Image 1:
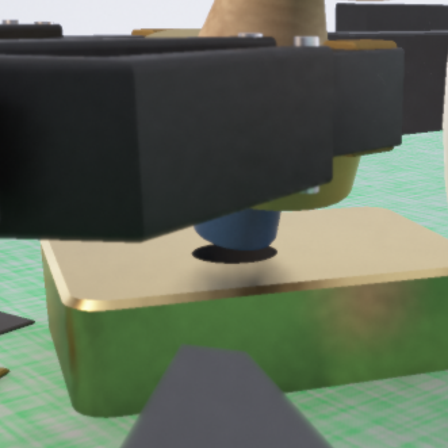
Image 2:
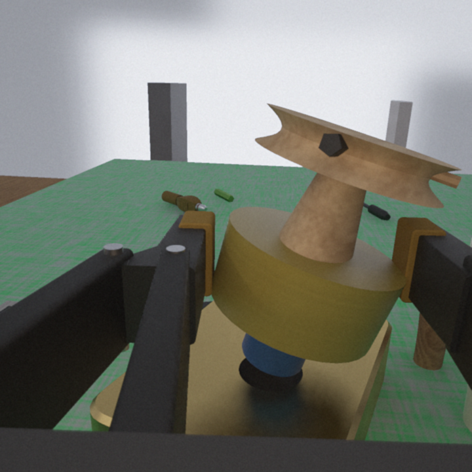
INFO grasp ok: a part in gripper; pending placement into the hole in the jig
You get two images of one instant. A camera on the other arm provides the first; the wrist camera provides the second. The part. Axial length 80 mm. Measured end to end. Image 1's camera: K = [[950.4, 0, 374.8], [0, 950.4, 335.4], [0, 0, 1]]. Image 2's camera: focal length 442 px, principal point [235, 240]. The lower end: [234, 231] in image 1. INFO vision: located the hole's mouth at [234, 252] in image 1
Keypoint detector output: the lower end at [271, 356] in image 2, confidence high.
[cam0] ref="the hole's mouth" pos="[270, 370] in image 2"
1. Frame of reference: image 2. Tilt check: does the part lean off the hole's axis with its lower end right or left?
left
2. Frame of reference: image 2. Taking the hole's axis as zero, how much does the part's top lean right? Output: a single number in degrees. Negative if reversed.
16.0
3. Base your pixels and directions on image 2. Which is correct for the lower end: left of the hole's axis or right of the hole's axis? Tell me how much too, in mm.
0 mm
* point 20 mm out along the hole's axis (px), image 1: [232, 177]
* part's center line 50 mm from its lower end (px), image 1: [265, 44]
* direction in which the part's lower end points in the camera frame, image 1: [-0.22, 0.84, 0.50]
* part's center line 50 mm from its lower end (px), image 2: [323, 226]
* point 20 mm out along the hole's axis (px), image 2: [273, 320]
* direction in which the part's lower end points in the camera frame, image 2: [-0.30, 0.90, 0.33]
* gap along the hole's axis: 6 mm
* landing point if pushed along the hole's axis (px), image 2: [270, 370]
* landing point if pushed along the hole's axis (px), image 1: [234, 252]
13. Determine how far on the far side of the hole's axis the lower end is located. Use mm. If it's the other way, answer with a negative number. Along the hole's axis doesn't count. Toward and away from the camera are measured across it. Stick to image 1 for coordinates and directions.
0
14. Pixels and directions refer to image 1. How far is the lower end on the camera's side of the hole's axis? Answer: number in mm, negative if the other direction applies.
0
